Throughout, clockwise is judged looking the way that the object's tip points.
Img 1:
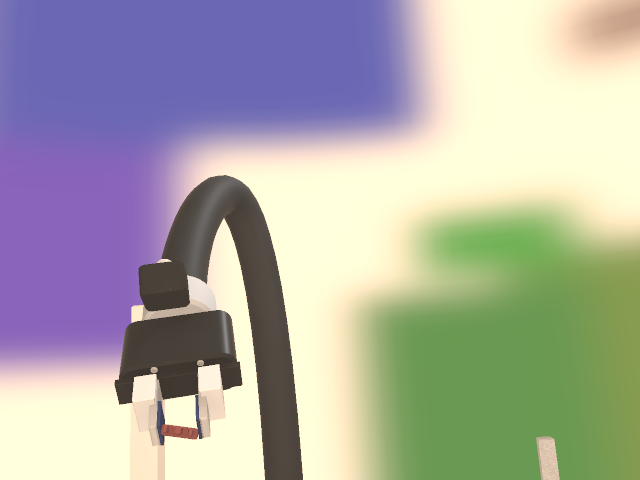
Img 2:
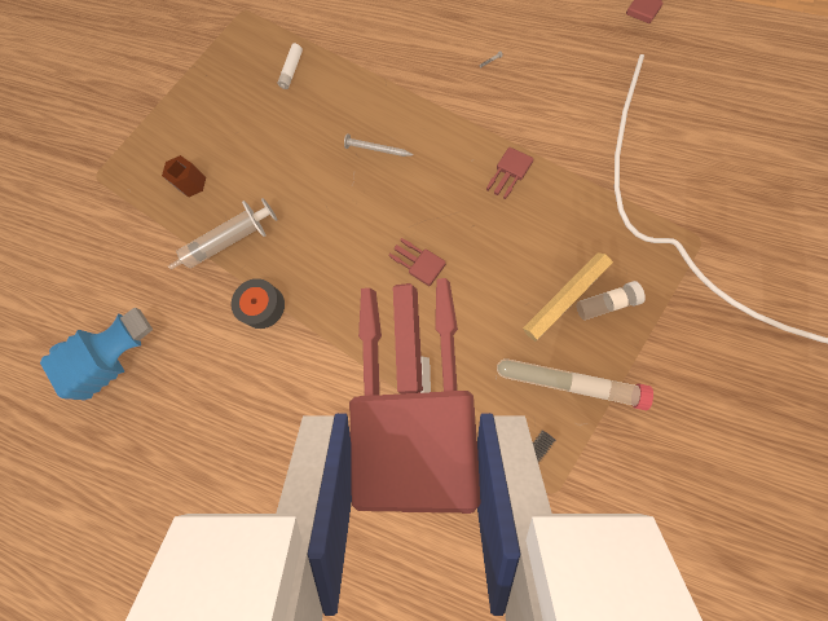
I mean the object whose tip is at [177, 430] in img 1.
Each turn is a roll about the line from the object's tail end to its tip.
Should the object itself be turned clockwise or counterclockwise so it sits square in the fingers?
Clockwise
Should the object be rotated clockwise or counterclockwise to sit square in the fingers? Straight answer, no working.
Clockwise
